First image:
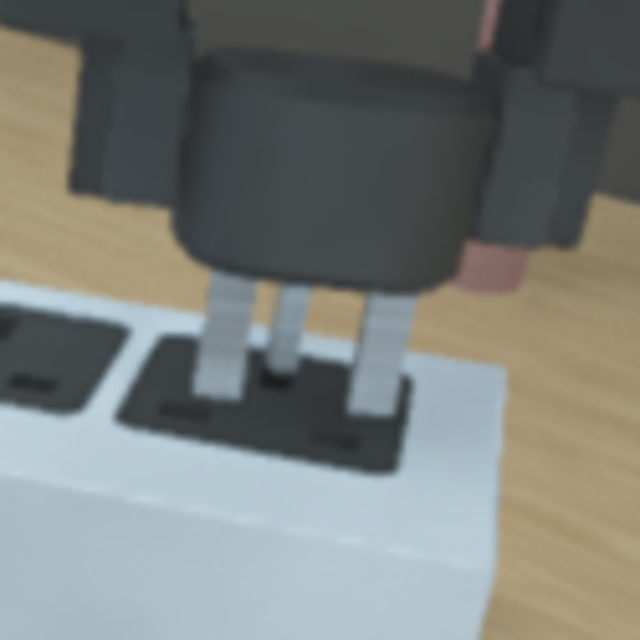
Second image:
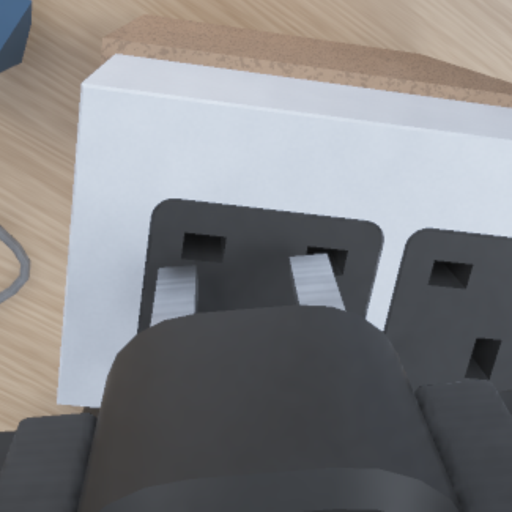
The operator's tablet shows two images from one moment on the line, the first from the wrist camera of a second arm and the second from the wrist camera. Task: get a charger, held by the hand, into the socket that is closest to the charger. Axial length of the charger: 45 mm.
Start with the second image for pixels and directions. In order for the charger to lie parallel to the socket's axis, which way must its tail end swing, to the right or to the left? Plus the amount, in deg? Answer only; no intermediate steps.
Right, 3°

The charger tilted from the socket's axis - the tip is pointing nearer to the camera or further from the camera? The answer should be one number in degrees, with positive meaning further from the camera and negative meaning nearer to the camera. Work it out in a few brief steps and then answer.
If it were straight, the charger would be seen about 34° from end-on
It's seen about 41° from end-on
Its tail end leans 41 - 34 = 7° further from the camera, so its tip points nearer to the camera
Answer: -7

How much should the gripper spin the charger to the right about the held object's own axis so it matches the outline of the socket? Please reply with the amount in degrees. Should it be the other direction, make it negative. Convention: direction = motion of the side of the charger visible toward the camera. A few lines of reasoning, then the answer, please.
Across its tip, its midline runs from (167, 319) to (326, 306)
Matched to the socket, that would run from (167, 304) to (325, 320)
So it's rolled about 13° to the left
Answer: 13

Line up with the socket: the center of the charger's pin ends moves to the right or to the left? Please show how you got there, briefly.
Tip at (247, 312), socket at (256, 301)
Gap along the axis ≈ 2.9 mm
Pushed straight in, it lands at (245, 303)
Its miss has a component of 11.0 px to the left
Scale that way ≈ 5.49 px/mm
Offset = 11.0 / 5.49 = 2.0 mm
Answer: Right

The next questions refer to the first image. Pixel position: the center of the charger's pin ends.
(284, 381)

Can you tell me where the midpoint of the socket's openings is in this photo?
(269, 398)

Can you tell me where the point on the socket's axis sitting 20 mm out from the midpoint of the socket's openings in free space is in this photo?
(288, 274)

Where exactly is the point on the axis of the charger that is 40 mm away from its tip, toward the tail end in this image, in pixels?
(333, 109)

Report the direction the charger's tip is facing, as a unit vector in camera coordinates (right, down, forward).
[-0.10, 0.90, 0.42]

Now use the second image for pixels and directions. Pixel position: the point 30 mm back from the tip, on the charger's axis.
(261, 476)

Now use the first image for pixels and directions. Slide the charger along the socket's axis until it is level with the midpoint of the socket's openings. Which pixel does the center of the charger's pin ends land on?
(282, 398)
